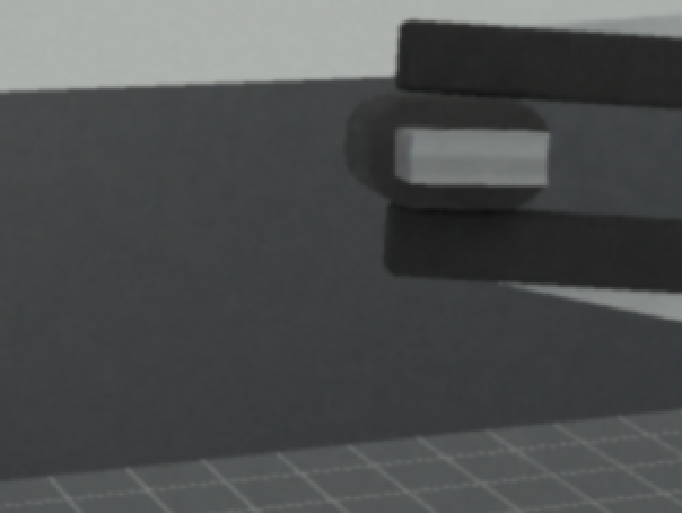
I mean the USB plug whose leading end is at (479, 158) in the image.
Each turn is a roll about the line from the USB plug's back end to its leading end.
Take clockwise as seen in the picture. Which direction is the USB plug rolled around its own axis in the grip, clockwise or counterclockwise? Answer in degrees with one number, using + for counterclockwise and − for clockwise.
3

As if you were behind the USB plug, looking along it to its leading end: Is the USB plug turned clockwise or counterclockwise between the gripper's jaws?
clockwise

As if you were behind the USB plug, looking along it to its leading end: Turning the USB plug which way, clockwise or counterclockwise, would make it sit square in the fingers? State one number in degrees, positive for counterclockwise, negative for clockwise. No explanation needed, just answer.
3

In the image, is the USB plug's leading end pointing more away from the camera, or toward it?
toward
